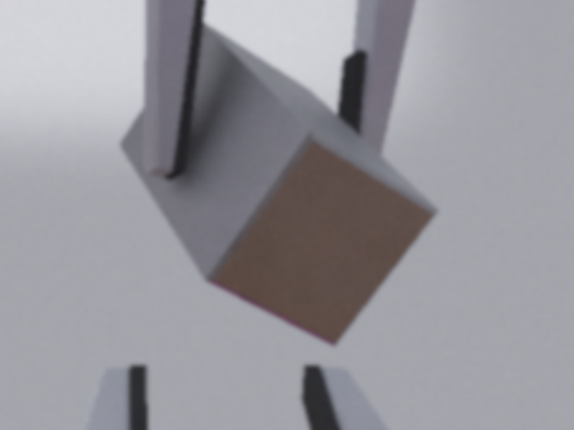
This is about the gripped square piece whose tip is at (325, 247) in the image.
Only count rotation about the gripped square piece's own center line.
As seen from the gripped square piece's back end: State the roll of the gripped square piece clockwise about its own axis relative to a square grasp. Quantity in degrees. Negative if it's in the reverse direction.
-13
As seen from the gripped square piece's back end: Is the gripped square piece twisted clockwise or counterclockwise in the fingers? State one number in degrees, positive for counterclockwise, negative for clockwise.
+13
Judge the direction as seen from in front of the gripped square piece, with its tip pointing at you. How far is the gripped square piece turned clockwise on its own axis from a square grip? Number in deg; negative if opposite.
+13
